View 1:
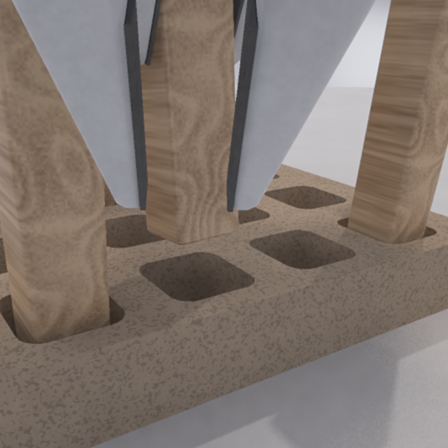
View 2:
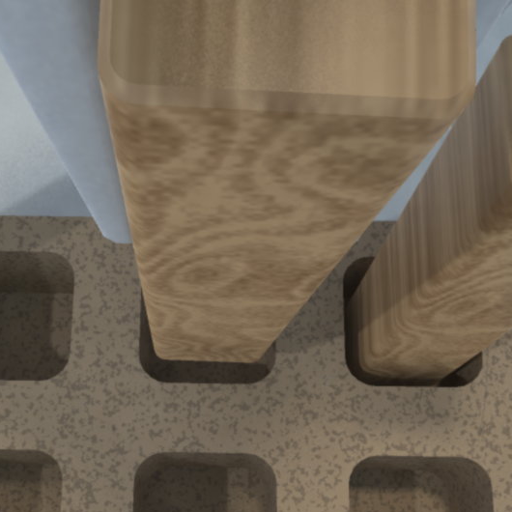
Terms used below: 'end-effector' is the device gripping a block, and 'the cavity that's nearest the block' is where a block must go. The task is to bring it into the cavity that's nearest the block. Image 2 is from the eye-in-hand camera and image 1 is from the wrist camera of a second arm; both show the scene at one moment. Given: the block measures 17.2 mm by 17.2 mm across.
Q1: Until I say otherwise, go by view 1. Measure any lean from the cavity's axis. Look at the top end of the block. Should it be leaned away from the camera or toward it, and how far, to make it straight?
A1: Toward the camera, 4 degrees

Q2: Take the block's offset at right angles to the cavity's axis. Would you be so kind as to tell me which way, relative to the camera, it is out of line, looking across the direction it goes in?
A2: Away from the camera

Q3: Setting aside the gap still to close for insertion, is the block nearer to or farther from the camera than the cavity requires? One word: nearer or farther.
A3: farther

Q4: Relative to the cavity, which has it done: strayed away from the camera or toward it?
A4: away

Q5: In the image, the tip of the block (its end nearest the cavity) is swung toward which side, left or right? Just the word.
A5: right

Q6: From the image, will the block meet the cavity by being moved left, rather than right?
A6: No

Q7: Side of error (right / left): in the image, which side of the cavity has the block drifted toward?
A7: Left

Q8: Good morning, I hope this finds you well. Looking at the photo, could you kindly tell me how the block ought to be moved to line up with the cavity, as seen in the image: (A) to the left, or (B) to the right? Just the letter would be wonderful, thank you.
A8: B
